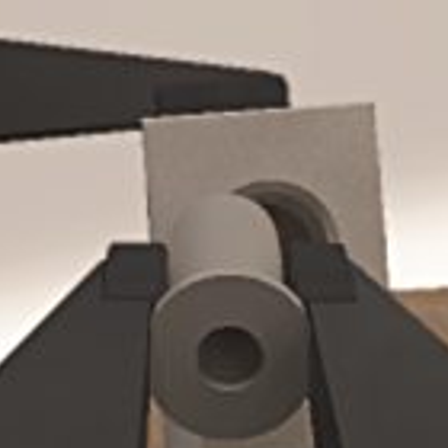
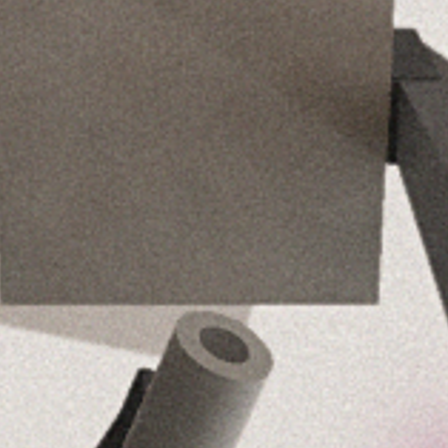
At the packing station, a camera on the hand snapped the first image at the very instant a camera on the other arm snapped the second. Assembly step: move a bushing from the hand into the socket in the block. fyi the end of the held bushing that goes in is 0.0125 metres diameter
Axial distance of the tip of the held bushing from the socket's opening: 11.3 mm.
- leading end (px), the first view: [223, 246]
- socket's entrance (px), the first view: [271, 249]
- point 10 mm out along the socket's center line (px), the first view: [274, 247]
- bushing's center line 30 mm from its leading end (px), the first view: [228, 345]
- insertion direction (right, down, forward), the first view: [0.00, 0.15, 0.99]
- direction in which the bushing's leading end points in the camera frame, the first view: [-0.01, -0.20, 0.98]
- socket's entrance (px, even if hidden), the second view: [219, 234]
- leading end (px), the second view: [224, 344]
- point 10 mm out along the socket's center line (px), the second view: [218, 305]
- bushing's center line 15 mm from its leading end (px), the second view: [179, 444]
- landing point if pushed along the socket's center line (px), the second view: [225, 262]
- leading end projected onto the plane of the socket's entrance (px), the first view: [222, 249]

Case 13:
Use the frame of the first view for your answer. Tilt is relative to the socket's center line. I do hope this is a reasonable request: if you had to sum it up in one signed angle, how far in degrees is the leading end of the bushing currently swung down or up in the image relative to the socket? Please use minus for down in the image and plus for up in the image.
+21°

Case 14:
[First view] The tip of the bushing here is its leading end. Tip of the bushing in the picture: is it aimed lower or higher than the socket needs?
higher

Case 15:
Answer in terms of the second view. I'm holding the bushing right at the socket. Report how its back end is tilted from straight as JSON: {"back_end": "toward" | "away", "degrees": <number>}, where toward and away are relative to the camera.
{"back_end": "toward", "degrees": 2}

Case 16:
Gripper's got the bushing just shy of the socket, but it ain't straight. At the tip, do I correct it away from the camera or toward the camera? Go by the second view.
Toward
